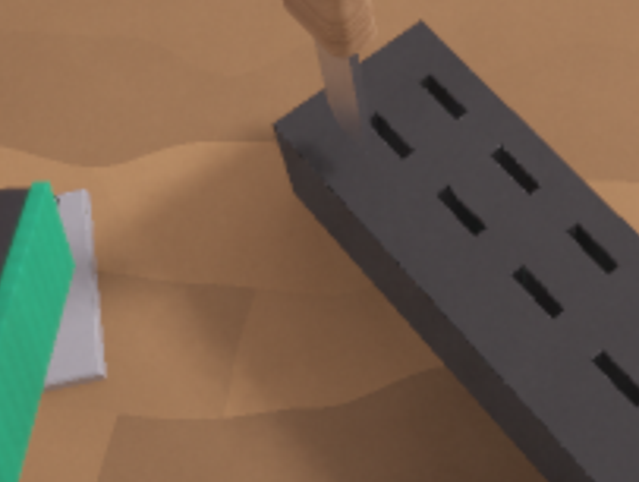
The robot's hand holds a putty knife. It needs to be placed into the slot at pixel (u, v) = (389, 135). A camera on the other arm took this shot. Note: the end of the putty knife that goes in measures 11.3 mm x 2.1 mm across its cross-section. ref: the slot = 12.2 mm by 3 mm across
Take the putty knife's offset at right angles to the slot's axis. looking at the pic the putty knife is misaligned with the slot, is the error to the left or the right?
to the left
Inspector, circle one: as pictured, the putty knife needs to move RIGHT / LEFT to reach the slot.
Right
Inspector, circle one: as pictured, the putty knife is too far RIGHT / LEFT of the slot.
Left
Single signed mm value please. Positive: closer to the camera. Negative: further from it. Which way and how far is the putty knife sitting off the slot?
2
